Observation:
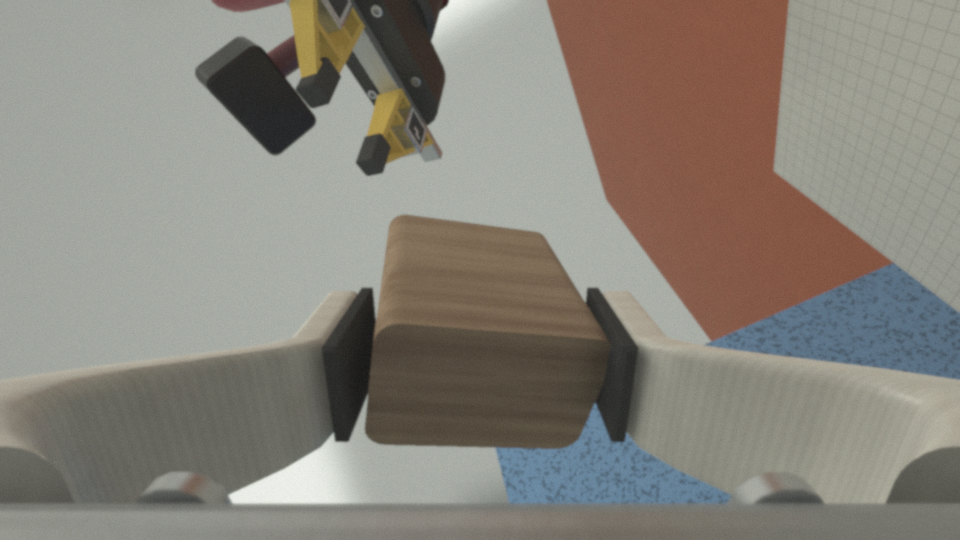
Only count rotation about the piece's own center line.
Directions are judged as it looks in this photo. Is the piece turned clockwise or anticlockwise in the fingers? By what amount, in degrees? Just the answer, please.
clockwise, 11 degrees
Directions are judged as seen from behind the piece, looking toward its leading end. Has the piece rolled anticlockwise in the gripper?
no
